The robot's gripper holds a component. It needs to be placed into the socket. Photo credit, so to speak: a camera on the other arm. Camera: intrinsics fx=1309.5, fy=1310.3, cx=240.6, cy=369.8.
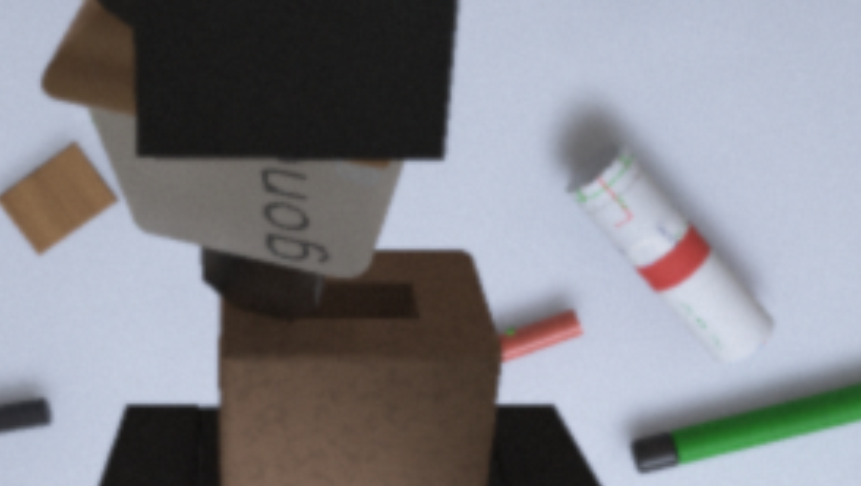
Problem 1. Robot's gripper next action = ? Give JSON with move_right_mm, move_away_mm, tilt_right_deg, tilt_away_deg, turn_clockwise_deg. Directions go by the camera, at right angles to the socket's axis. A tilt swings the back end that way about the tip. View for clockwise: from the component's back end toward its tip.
{"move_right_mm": 7.9, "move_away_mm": 3.1, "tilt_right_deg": 0, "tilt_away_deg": 23, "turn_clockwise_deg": -18}
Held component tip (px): [268, 303]
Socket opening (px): [353, 298]
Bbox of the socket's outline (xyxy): [289, 279, 420, 317]
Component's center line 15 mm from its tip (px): [266, 193]
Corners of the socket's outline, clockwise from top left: [289, 279], [412, 279], [420, 317], [292, 317]
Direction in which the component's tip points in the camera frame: [0.03, 0.56, 0.83]
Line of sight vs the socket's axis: 60°
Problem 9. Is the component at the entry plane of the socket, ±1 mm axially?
Yes
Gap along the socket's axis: 1 mm
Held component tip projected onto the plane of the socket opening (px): [268, 312]
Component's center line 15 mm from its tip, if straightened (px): [270, 150]
